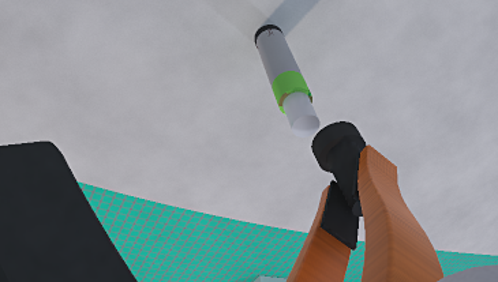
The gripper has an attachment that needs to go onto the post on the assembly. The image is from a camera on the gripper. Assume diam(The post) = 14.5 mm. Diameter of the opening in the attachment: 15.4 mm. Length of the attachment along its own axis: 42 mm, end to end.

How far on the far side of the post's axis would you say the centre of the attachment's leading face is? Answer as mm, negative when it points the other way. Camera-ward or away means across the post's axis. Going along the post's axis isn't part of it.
6.1
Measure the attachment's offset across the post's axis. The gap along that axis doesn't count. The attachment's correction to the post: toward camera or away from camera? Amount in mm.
Toward camera, 6.1 mm.
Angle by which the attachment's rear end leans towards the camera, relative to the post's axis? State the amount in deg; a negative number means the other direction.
-2
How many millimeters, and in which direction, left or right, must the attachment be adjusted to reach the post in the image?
10.0 mm, left
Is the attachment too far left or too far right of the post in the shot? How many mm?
Right, 10.0 mm
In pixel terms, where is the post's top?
[306, 126]
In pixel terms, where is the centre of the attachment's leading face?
[334, 140]
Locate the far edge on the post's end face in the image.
[310, 135]
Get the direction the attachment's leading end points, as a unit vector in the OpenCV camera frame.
[-0.37, -0.58, 0.73]
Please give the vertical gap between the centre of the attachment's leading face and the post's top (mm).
11.2
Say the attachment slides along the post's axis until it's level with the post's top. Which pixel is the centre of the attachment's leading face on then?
[327, 126]
